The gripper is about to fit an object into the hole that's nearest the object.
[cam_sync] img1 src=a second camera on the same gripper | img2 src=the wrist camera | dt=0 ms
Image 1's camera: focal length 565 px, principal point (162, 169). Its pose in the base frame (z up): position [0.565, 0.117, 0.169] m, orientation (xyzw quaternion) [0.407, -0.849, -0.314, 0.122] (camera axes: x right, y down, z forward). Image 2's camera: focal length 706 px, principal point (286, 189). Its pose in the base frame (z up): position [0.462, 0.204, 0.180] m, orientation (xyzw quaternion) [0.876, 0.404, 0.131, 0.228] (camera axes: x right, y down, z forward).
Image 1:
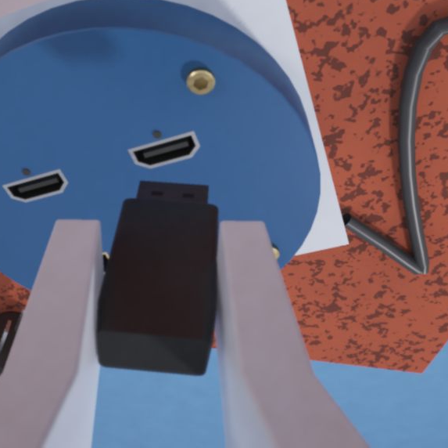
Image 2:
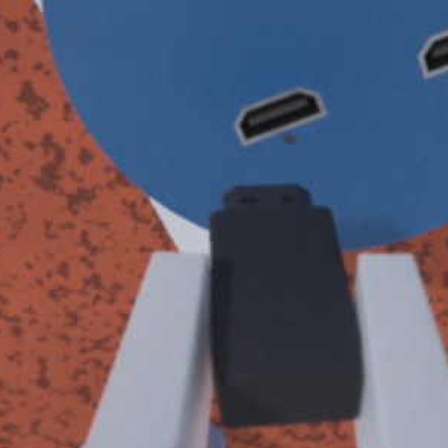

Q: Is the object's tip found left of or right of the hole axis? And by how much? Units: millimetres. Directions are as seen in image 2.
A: 2.8 mm left
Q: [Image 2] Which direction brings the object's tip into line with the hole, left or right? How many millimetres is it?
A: 2.8 mm right
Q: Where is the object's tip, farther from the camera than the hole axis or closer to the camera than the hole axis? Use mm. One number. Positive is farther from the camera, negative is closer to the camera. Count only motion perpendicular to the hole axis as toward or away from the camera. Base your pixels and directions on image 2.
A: 5.1
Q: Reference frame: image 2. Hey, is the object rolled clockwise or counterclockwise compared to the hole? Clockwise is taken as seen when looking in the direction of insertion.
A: Clockwise
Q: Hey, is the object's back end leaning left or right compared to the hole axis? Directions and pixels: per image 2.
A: Right
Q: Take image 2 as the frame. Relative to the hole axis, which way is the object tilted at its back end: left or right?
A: Right
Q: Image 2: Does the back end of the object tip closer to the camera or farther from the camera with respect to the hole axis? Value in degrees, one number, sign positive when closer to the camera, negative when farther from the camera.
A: -6
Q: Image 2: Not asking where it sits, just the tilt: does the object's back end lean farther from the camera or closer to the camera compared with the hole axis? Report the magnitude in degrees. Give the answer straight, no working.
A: 6° farther
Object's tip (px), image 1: (174, 191)
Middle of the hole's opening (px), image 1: (165, 151)
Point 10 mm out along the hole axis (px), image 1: (163, 178)
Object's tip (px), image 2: (266, 195)
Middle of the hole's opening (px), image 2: (277, 114)
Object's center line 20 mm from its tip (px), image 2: (276, 280)
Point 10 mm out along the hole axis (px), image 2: (280, 138)
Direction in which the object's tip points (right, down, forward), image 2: [-0.09, -0.58, 0.81]
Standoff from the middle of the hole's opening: 19.9 mm
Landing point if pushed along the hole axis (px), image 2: (264, 140)
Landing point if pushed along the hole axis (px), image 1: (176, 134)
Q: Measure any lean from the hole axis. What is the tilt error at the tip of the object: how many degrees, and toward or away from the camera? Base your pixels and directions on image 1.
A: 5° away from the camera
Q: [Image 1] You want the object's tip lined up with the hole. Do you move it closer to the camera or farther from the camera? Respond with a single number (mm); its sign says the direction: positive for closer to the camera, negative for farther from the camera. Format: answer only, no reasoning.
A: -5.3
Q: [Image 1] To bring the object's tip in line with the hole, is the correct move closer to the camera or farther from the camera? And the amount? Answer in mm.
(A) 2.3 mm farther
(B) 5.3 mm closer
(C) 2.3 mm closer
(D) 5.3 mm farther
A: D
